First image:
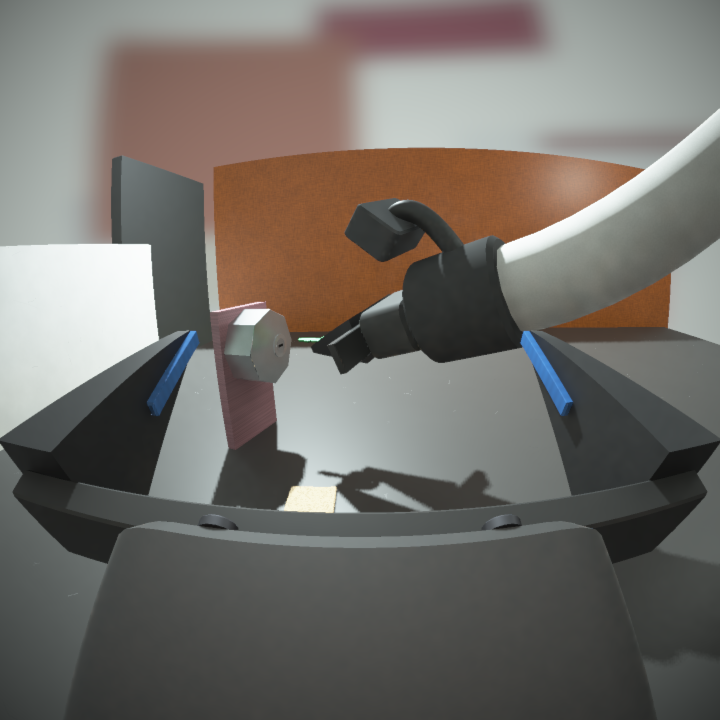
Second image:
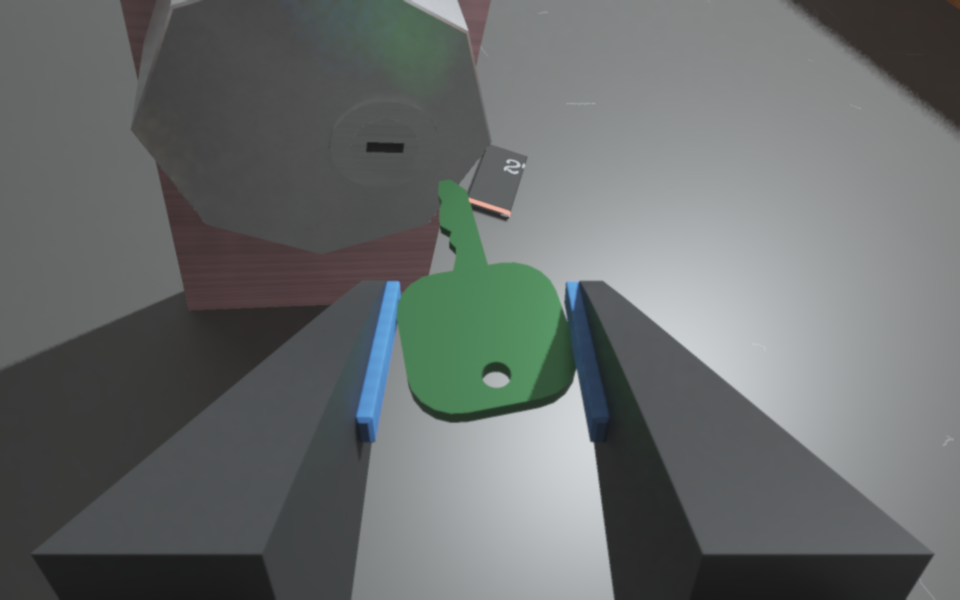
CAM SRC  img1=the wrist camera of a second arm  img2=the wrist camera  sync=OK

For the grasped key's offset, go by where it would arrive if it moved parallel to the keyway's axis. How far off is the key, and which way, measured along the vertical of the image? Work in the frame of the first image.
5.1 mm toward the top

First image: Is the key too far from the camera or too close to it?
Too far from the camera, by 7.1 mm.

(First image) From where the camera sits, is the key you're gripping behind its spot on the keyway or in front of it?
Behind

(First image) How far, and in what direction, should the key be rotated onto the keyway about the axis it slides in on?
12 degrees clockwise

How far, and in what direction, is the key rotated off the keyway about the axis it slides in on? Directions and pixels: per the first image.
12 degrees counterclockwise

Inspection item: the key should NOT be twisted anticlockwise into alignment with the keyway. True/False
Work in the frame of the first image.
True
